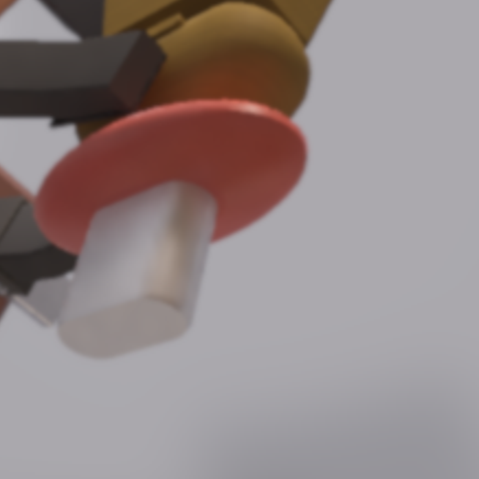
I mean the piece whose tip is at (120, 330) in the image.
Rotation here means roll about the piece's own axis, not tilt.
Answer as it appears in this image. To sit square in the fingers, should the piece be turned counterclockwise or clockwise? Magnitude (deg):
0 degrees
